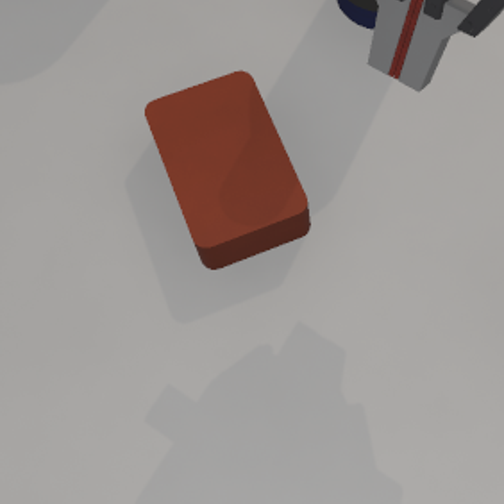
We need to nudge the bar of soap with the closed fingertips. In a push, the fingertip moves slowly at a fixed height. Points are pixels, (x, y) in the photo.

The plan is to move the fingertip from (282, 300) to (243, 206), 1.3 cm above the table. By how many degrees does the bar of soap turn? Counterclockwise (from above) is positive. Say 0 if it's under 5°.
0
